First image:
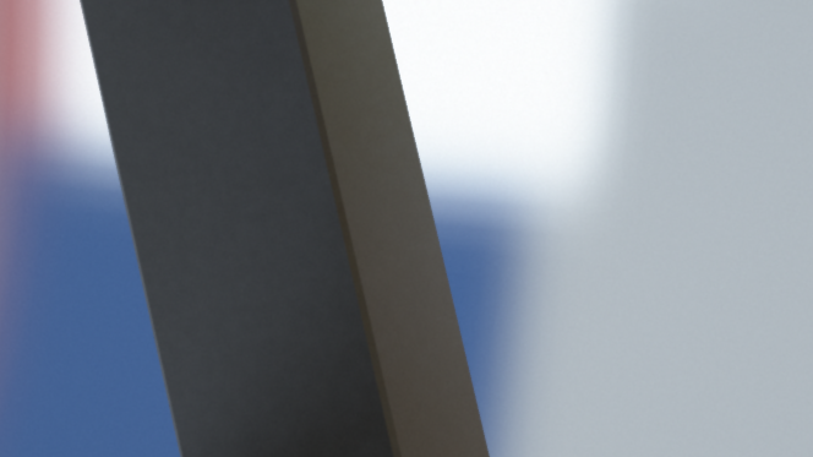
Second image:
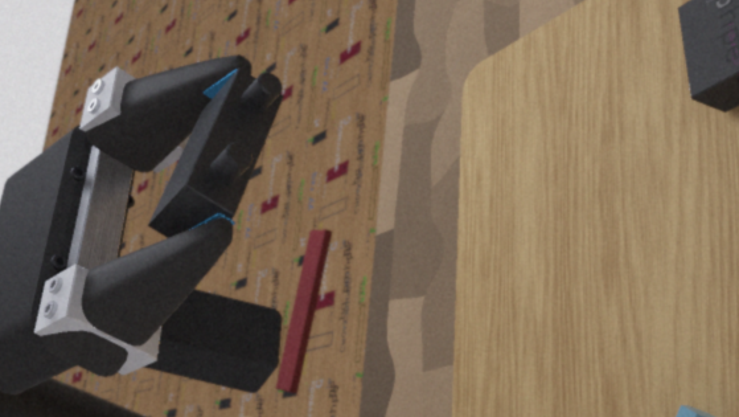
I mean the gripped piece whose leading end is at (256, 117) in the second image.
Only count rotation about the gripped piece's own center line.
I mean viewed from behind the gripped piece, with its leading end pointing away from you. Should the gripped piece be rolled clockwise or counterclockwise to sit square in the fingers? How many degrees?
Clockwise, 14°

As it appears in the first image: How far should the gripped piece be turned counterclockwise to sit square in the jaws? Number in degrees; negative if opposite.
-14

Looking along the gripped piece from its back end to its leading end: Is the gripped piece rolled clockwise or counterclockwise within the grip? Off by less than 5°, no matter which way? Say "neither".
Counterclockwise
